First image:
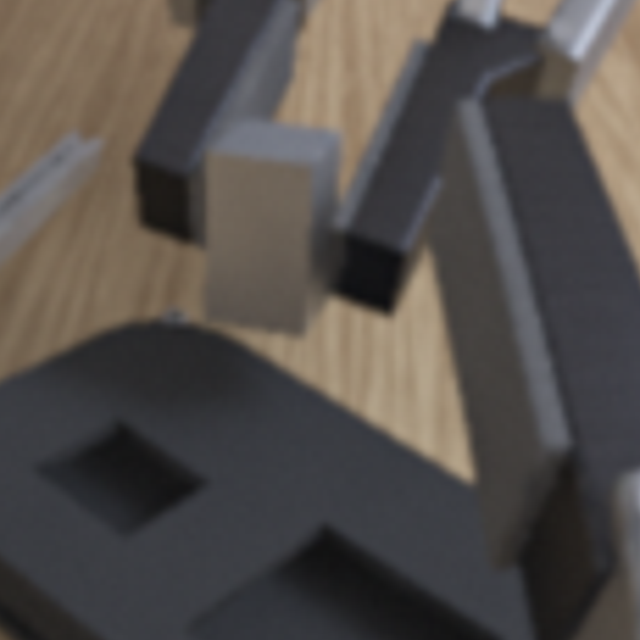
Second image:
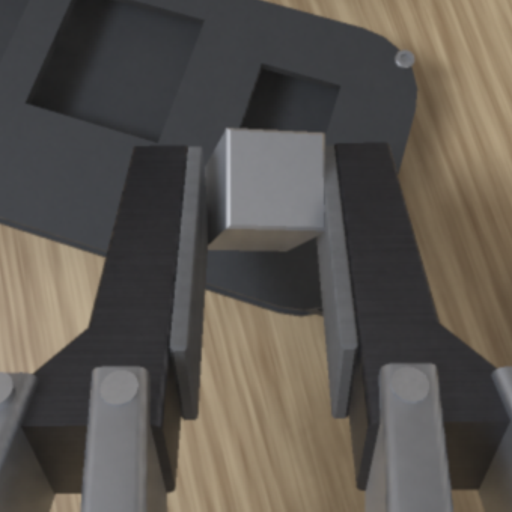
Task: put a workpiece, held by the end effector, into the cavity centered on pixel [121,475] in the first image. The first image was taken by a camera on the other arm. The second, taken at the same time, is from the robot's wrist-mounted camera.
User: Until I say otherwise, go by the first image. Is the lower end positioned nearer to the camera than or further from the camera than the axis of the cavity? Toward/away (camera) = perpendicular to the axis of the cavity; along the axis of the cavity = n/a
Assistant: further

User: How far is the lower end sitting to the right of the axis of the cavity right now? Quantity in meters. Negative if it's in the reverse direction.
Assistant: 0.0162

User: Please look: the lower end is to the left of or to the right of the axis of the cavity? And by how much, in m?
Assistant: right, 0.0162 m

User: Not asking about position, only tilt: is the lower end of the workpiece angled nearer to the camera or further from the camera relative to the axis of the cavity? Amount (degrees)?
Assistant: nearer, 7°

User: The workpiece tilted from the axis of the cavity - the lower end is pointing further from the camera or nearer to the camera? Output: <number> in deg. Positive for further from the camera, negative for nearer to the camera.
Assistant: -7

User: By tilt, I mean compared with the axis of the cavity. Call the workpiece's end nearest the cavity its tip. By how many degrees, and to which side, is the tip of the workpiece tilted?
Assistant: 10° to the right

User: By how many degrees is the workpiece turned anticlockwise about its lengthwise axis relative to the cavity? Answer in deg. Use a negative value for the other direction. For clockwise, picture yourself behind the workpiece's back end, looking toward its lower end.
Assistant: 18

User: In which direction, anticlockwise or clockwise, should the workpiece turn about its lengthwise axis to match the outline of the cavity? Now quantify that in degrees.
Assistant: clockwise, 18°
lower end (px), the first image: (270, 310)
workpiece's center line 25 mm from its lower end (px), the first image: (275, 158)
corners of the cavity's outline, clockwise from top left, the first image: (29, 466), (118, 418), (211, 483), (124, 539)
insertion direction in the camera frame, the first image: [-0.15, 0.89, 0.44]
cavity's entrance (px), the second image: (289, 110)
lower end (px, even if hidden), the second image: (245, 209)
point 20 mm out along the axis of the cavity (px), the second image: (292, 74)
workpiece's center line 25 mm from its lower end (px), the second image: (273, 182)
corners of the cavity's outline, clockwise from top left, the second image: (261, 63), (340, 85), (317, 161), (236, 136)
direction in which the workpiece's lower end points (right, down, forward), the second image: [-0.19, 0.24, 0.95]
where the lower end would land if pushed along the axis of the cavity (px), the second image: (247, 230)
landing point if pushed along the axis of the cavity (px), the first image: (246, 403)
